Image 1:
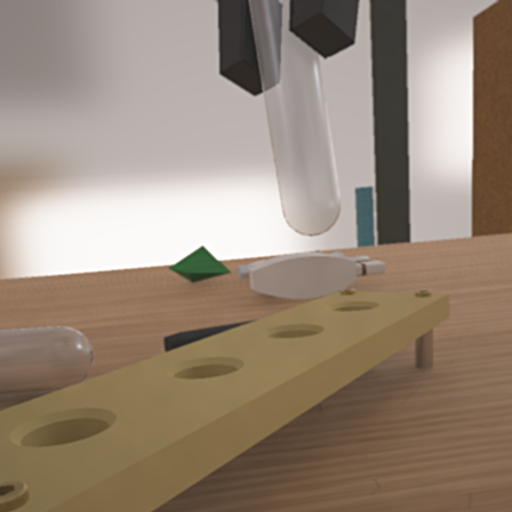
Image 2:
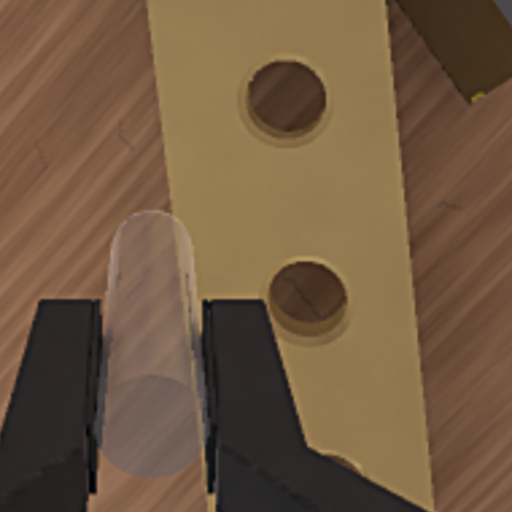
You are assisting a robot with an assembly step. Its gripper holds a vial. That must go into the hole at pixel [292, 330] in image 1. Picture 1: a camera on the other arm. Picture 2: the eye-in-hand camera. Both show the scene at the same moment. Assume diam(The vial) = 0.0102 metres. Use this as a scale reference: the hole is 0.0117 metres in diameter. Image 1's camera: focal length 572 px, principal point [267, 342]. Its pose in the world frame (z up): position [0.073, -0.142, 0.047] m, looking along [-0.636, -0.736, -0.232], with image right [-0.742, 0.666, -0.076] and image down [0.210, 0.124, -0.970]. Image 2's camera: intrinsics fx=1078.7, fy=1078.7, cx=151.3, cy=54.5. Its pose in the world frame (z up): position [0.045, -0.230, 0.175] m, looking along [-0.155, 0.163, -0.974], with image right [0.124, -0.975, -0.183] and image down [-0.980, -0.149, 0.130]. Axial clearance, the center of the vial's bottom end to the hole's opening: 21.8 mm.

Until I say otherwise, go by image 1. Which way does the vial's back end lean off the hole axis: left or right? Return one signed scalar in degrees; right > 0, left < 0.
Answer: -5.3
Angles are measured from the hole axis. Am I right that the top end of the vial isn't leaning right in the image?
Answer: Yes
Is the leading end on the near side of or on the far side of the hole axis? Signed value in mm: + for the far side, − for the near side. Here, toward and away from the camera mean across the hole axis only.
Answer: -24
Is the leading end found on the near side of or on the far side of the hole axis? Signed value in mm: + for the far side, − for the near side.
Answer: -24
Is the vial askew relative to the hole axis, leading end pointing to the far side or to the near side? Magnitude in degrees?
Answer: 10.3° to the near side
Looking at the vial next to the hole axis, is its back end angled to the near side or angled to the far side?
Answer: far side
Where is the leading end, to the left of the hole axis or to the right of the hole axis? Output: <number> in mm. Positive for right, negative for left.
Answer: 6
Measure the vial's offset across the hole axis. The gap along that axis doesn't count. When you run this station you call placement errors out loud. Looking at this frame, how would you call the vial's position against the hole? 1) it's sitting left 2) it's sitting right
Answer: 2
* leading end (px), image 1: [315, 234]
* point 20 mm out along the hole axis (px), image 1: [286, 239]
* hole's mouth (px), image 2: [306, 301]
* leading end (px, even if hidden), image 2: [151, 235]
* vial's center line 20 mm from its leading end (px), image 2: [151, 303]
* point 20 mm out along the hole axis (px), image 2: [300, 356]
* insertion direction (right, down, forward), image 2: [0.18, -0.13, 0.97]
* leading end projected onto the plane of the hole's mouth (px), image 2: [178, 192]
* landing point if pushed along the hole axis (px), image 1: [322, 357]
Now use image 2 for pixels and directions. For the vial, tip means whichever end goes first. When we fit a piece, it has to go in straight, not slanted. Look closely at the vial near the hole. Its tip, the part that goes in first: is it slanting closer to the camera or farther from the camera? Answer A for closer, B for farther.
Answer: A
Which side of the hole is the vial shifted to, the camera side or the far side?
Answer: The camera side, 9 mm.
